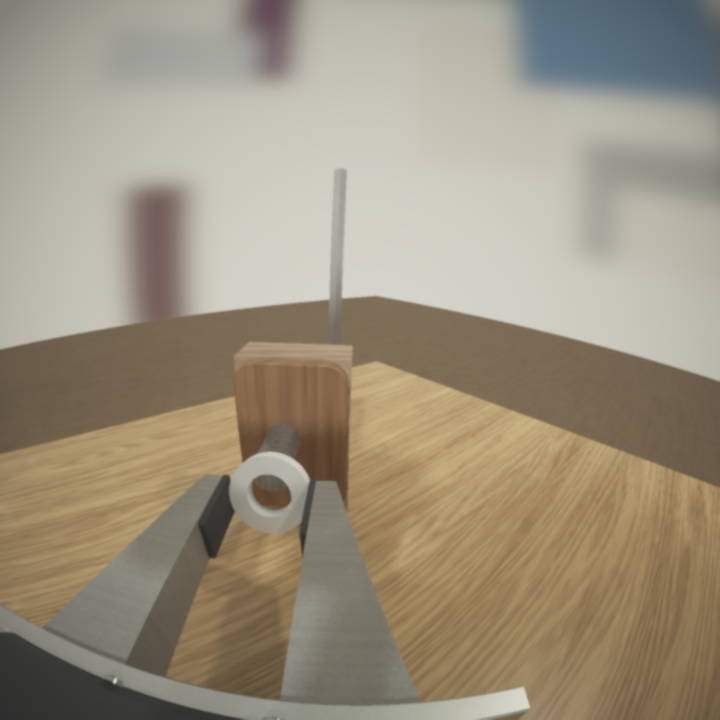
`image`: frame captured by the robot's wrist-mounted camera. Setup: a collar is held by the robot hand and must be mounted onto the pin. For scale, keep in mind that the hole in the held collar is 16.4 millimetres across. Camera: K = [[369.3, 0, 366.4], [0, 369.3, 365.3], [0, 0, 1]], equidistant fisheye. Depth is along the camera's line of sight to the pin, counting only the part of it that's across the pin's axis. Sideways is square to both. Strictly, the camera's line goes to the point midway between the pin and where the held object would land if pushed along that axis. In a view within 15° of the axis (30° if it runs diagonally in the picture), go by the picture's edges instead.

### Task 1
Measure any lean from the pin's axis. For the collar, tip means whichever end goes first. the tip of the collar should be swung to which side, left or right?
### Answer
left

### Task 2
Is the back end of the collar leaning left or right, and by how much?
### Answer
Left, 5°

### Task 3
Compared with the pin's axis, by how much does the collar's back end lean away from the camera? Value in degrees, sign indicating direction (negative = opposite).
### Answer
-19
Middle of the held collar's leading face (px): x=272, y=490
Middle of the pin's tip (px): x=269, y=475
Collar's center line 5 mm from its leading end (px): x=270, y=494
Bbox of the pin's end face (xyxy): [250, 458, 289, 491]
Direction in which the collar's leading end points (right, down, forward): [-0.05, 0.03, 1.00]
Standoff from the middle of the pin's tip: 8.0 mm
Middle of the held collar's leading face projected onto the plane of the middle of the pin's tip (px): x=276, y=477
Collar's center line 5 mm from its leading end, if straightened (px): x=270, y=498
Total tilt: 20°
